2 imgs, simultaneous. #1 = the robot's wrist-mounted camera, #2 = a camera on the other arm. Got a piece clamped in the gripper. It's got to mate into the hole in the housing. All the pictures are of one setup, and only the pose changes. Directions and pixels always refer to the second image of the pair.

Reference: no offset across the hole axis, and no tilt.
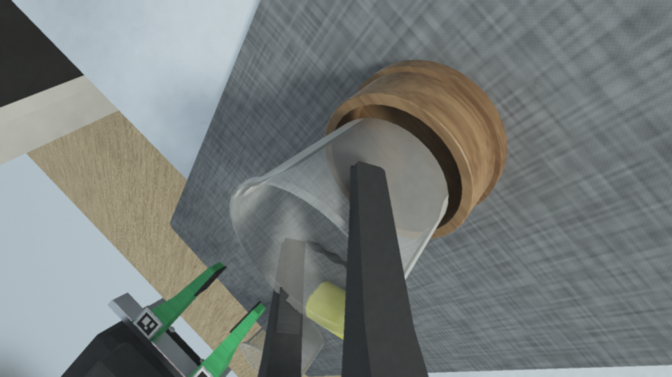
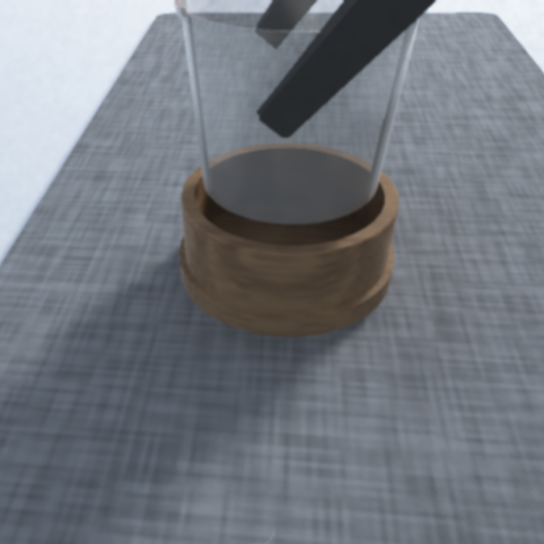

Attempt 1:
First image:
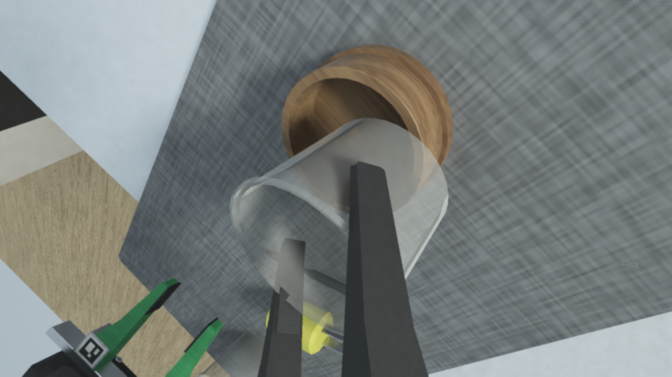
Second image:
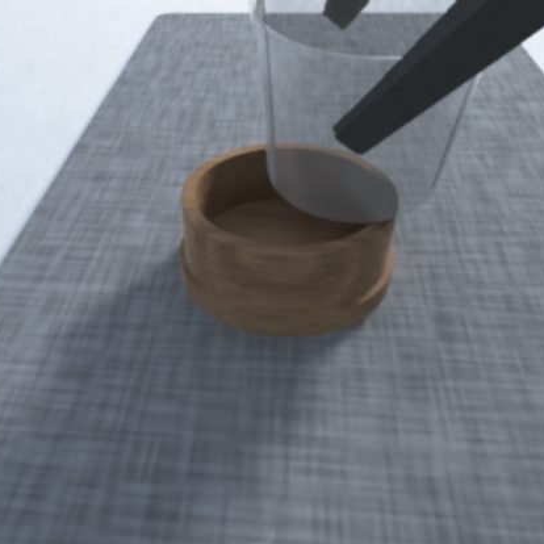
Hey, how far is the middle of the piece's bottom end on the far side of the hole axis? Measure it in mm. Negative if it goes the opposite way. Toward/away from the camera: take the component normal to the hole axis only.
8.2

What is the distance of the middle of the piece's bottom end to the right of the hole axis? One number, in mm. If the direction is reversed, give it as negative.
18.2

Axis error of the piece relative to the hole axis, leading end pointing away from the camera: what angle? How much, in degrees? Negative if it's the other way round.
9

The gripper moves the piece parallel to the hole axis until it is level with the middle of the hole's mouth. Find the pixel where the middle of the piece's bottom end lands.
(350, 180)

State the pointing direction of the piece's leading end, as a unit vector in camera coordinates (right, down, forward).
[0.06, 0.63, 0.77]

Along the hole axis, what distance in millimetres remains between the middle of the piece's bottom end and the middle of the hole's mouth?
5.2 mm

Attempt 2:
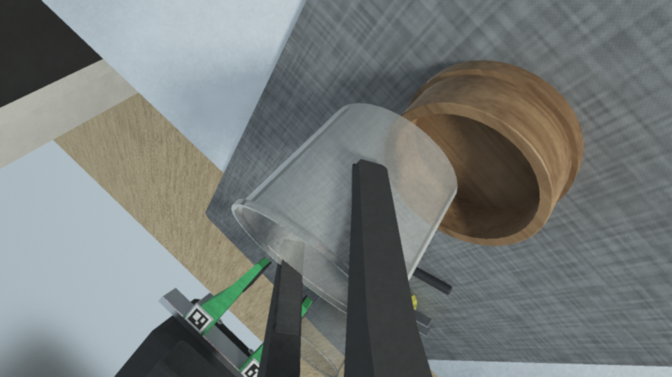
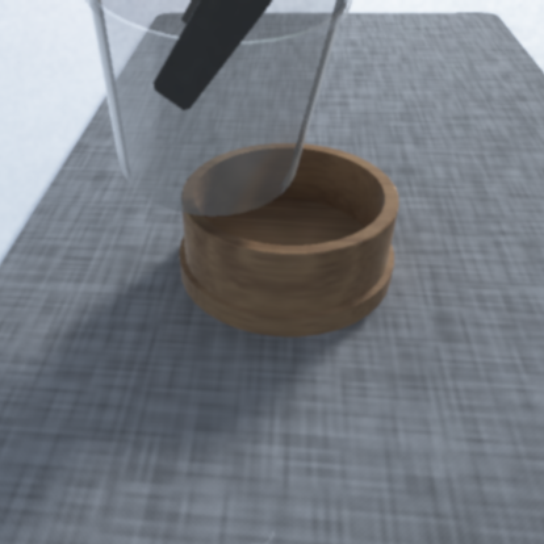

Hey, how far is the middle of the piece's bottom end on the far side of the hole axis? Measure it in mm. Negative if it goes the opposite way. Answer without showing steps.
-1.7

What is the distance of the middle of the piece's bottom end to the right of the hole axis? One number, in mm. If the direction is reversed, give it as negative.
-23.3

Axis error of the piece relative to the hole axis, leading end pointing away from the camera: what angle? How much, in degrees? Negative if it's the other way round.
11

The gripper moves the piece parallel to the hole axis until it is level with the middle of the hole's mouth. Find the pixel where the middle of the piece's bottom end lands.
(210, 194)

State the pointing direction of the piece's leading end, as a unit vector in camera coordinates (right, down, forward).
[-0.05, 0.60, 0.80]

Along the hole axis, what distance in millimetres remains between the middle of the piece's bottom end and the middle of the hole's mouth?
13.1 mm
